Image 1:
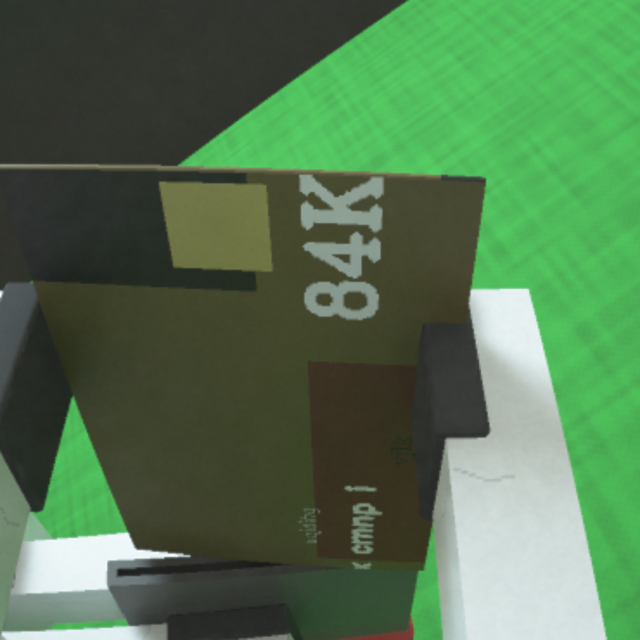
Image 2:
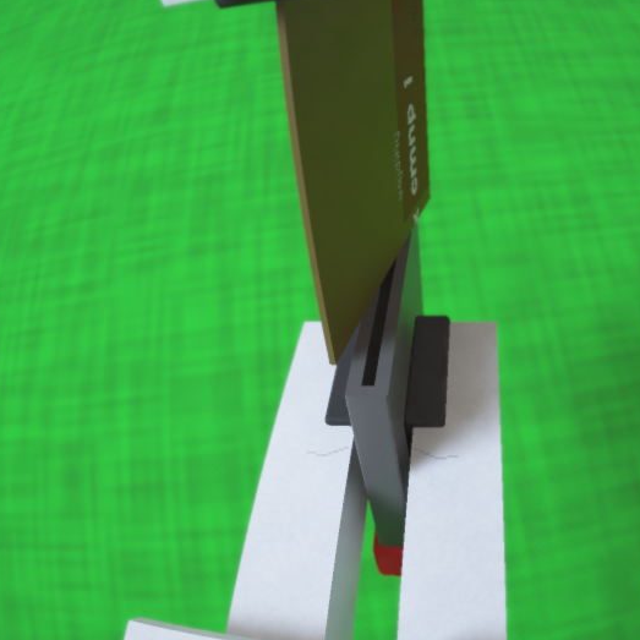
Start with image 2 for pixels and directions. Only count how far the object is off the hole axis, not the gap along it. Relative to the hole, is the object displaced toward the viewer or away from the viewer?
Away from the viewer

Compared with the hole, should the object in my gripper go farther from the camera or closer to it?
It should go closer to the camera.

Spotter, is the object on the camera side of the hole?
No

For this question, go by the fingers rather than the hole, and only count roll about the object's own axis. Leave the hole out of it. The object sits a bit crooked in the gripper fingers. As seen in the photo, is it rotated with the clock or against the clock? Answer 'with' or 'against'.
with

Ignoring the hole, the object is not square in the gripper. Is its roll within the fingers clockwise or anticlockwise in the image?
Clockwise

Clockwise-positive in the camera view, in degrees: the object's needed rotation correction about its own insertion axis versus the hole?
-11.0°
